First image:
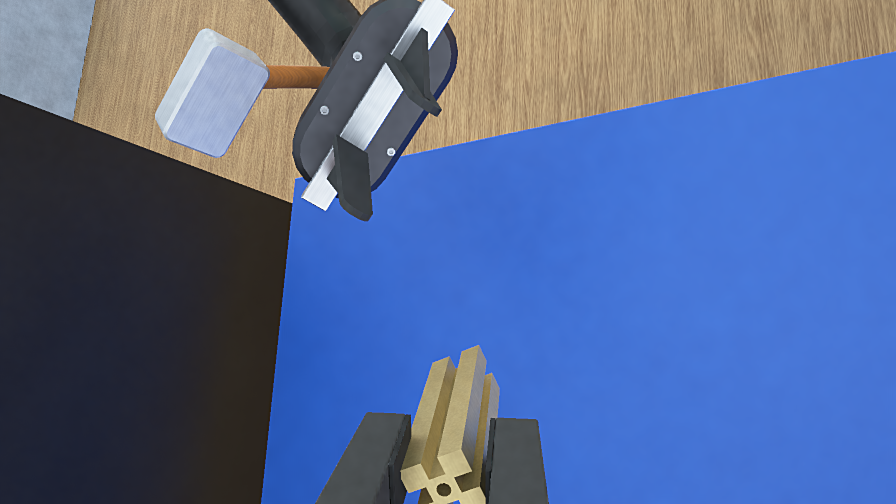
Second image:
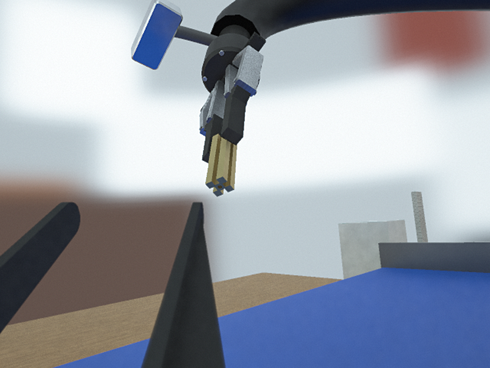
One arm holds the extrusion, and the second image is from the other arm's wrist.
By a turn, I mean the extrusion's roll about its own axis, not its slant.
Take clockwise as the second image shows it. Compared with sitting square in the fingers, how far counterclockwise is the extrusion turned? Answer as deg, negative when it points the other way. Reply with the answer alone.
-24
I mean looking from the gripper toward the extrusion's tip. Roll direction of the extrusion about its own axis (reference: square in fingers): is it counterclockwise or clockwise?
Counterclockwise
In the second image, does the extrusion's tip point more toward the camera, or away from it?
Toward
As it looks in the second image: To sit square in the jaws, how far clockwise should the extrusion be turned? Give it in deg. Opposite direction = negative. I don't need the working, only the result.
-24
